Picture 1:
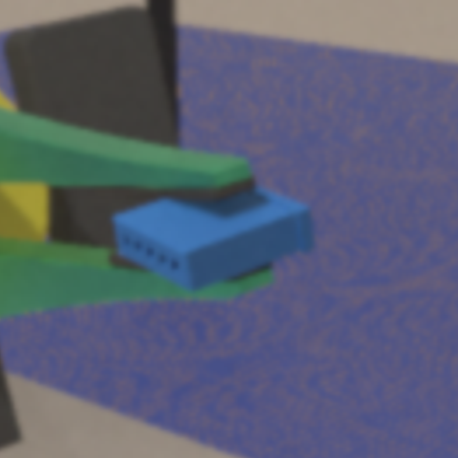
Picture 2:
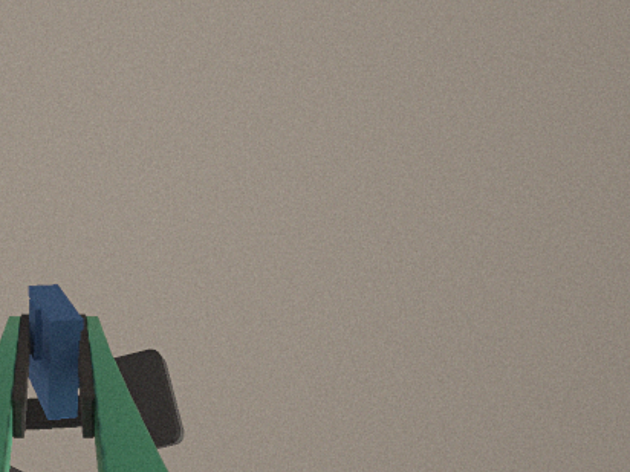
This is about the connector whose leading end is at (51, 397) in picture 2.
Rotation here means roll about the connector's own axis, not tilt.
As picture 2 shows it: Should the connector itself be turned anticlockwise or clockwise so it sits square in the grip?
clockwise
